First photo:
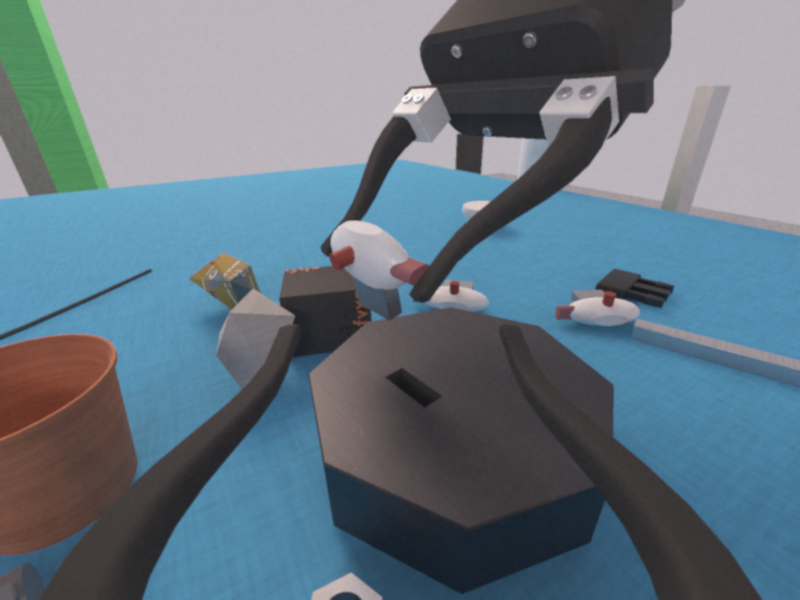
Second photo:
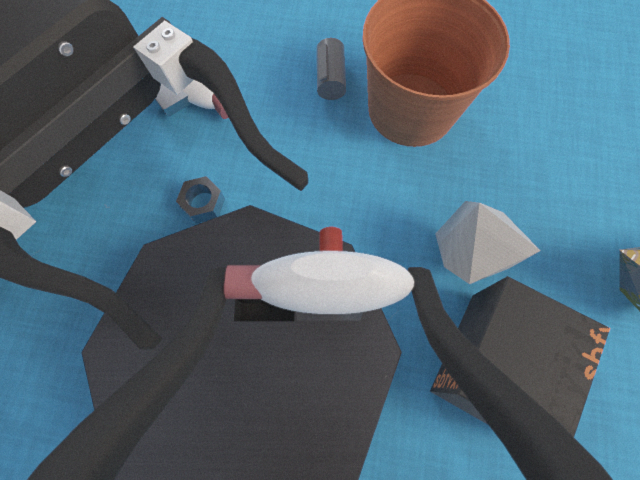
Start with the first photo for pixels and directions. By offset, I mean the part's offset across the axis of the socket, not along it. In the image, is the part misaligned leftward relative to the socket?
Yes
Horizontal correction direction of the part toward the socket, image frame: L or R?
R
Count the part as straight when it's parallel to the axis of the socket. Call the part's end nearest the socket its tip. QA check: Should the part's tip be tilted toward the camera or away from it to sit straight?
The tip should be tilted 5° toward the camera.
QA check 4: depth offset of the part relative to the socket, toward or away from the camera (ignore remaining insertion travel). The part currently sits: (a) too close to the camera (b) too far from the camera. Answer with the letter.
b
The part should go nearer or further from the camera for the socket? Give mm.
Nearer, 21.9 mm.
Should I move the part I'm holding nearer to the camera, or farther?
I should move it nearer.
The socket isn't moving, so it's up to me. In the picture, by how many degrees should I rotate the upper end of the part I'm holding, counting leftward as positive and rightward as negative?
-8°
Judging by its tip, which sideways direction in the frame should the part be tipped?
Left
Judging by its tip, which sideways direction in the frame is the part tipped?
Right
